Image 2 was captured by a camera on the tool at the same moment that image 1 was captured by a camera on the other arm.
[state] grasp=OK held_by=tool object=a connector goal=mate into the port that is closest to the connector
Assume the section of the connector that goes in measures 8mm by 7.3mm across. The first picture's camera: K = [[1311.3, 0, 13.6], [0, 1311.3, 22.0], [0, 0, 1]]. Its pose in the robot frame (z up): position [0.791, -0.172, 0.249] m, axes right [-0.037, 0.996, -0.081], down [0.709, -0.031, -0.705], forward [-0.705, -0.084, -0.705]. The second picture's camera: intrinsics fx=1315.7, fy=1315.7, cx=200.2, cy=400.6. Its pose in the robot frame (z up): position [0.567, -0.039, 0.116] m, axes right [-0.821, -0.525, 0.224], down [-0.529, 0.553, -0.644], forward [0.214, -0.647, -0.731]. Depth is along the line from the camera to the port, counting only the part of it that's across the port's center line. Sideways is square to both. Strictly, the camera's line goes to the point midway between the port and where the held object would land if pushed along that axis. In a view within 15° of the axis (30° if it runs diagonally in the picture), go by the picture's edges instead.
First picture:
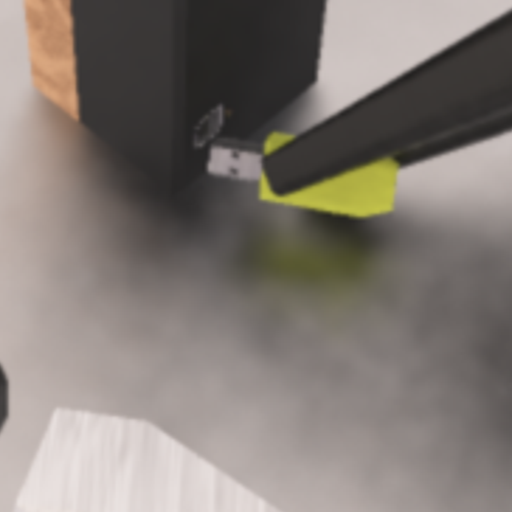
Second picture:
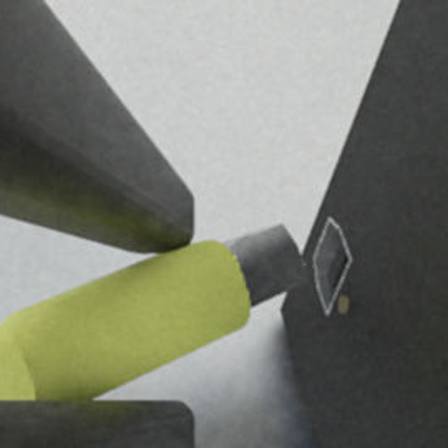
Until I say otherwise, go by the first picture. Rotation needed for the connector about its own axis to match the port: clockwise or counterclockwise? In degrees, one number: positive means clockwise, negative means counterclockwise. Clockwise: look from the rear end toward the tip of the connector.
-40
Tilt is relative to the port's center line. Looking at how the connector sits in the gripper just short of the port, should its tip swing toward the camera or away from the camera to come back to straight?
Its tip should swing 16° away from the camera.
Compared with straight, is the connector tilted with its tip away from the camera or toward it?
It's tilted with its tip toward the camera.
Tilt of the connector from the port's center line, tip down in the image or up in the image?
Down
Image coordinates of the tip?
[211, 156]
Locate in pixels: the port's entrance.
[207, 128]
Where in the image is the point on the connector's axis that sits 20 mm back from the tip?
[301, 171]
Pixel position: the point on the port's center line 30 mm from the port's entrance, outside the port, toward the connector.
[310, 203]
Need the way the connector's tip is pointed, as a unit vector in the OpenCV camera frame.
[-0.95, -0.14, 0.30]
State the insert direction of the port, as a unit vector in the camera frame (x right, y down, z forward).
[-0.66, -0.49, 0.57]
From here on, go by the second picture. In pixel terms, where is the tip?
[278, 256]
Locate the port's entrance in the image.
[330, 262]
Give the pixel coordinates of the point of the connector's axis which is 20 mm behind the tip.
[152, 311]
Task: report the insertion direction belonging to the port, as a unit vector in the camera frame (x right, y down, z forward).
[0.96, 0.01, 0.29]
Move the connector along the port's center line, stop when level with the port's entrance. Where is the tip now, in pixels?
[316, 257]
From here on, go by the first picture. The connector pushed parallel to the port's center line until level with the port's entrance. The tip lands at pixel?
[196, 144]
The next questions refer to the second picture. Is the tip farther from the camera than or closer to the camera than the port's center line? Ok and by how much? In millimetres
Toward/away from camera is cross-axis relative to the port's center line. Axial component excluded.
4.5 mm farther
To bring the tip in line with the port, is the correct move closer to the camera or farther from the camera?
Closer
